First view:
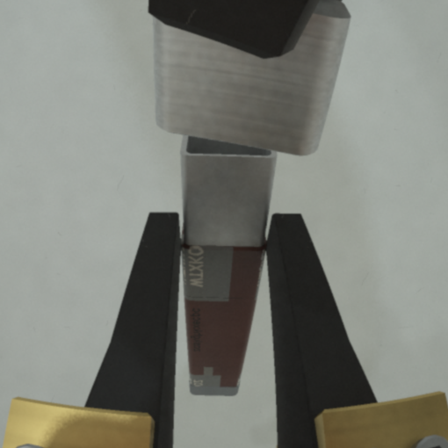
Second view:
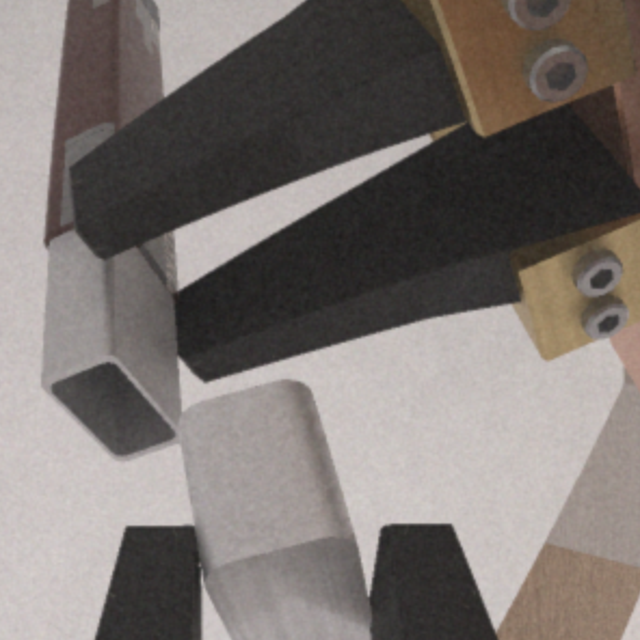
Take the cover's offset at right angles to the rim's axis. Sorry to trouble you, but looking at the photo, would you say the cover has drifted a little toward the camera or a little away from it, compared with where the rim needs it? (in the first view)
toward
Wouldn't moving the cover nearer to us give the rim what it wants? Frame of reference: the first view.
No
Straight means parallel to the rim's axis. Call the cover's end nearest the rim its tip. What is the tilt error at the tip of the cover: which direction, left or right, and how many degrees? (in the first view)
Left, 3°
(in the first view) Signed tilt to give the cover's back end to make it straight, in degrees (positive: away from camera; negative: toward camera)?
+5°
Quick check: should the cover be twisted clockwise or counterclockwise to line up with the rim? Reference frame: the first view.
counterclockwise
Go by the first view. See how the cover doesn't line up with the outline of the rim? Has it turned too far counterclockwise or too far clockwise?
clockwise
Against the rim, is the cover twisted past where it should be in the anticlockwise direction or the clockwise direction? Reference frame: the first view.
clockwise
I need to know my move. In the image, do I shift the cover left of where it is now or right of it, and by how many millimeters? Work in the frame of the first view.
Left of it, 1.5 mm
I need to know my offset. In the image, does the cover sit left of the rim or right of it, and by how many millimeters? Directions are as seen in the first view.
Right of it, 1.5 mm
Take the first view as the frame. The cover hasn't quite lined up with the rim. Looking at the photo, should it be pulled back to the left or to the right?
It should be pulled back to the left.
